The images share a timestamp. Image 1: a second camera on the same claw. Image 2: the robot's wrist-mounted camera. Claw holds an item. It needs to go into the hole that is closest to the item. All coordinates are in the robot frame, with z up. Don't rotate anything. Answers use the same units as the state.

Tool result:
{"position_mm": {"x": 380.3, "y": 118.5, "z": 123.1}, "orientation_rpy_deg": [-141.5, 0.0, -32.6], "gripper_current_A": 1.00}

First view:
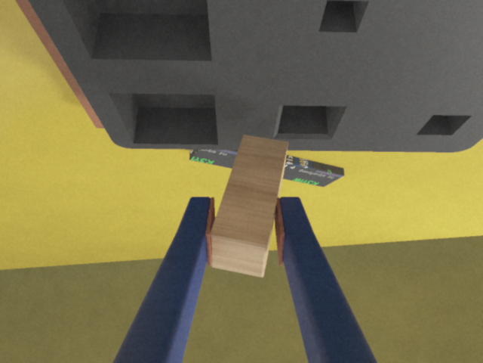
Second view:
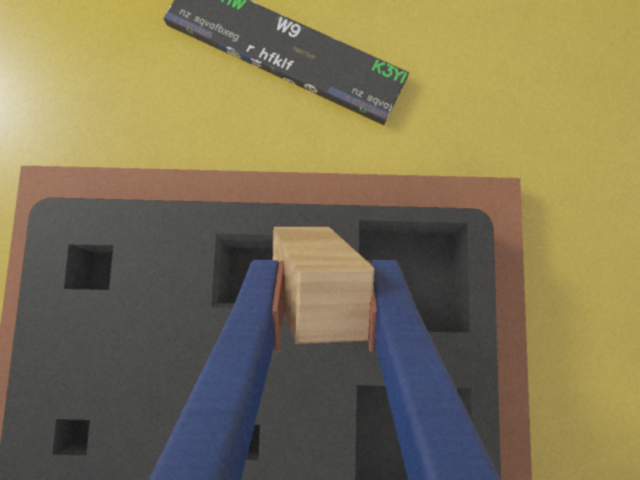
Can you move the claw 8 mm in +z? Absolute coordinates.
{"x": 380.3, "y": 118.5, "z": 131.1}
